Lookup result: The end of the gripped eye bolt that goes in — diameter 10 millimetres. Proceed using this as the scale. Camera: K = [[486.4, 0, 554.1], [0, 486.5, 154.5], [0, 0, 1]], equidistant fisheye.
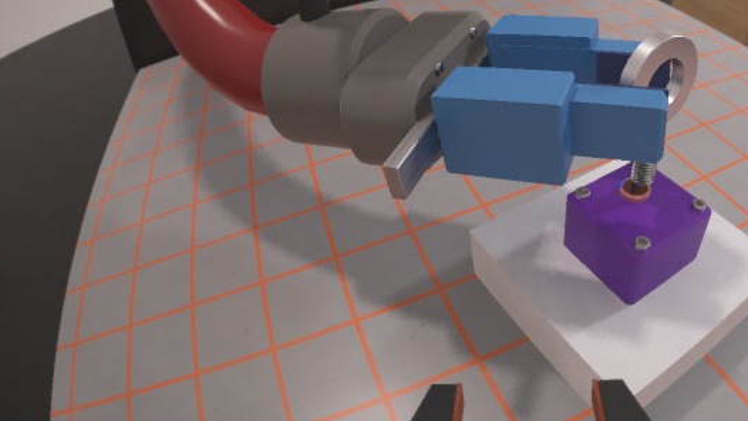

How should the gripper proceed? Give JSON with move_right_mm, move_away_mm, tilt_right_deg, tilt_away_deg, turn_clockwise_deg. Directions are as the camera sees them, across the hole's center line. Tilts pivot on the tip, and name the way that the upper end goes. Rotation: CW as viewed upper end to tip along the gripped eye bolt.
{"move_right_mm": -2.2, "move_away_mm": -0.1, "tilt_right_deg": 0, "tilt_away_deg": -2, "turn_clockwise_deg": 0}
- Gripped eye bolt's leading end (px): (642, 179)
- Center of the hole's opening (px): (635, 187)
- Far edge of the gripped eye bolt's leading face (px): (643, 172)
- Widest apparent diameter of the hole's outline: 25 px
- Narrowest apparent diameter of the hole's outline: 16 px
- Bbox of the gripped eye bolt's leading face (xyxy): [630, 172, 653, 186]
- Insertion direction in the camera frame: [-0.04, 0.79, 0.61]
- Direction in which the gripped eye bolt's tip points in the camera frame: [-0.05, 0.81, 0.58]
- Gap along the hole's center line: 5.2 mm
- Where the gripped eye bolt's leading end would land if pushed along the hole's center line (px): (640, 188)
